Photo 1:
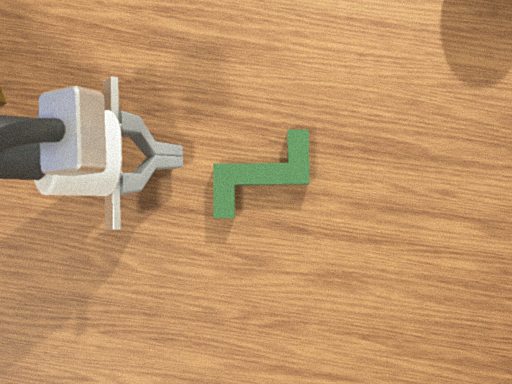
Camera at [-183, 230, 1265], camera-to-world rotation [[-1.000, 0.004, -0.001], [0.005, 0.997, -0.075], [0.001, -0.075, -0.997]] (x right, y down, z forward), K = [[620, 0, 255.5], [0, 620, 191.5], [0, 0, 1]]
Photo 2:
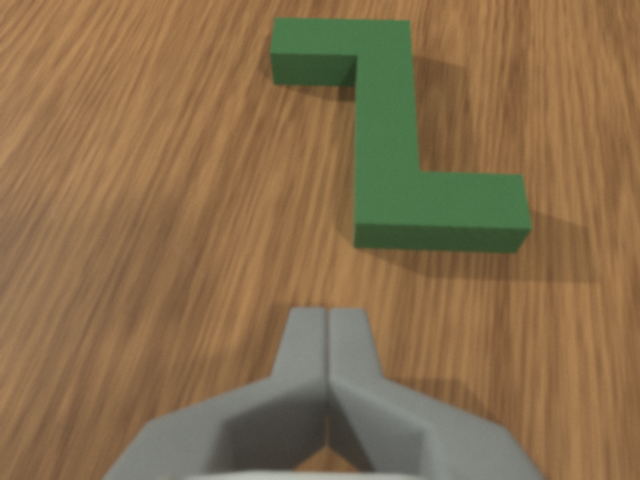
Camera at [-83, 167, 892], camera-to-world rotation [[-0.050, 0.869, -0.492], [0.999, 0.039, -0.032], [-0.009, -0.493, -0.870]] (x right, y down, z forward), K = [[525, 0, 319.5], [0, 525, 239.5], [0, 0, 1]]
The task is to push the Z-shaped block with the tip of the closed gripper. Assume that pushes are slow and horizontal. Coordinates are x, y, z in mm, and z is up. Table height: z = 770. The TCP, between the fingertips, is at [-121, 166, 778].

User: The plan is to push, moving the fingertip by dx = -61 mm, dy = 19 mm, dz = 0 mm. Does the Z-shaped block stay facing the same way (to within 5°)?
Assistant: No

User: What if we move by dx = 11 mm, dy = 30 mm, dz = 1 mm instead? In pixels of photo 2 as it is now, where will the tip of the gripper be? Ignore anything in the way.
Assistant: [466, 395]

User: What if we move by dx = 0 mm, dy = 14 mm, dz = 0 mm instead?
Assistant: [389, 344]

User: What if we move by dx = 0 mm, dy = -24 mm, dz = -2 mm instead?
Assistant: [222, 339]

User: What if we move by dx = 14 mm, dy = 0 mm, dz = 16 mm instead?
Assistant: [325, 384]
